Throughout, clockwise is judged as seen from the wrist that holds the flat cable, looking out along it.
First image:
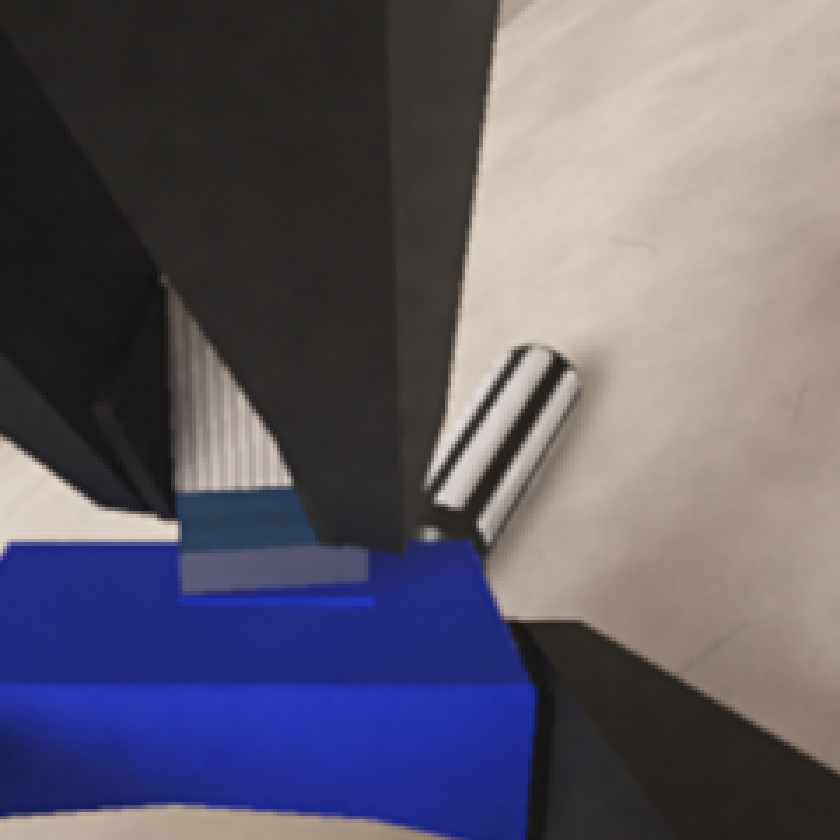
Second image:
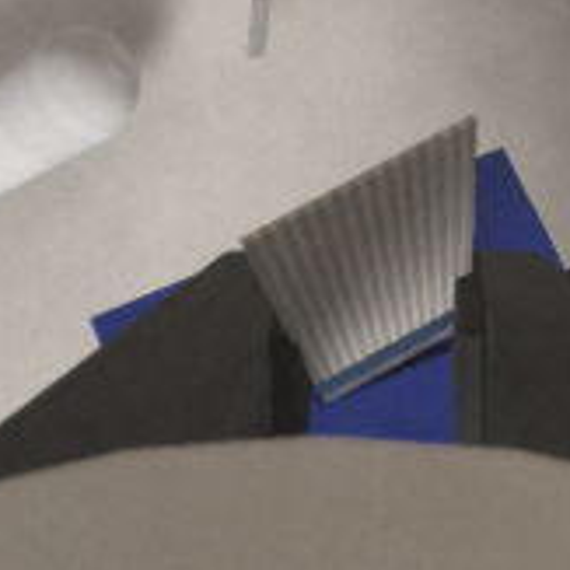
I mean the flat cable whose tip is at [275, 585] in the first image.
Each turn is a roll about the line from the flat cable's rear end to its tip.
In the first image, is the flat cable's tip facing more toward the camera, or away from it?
Away
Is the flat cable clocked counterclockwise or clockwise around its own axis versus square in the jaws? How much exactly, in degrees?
Counterclockwise, 29°
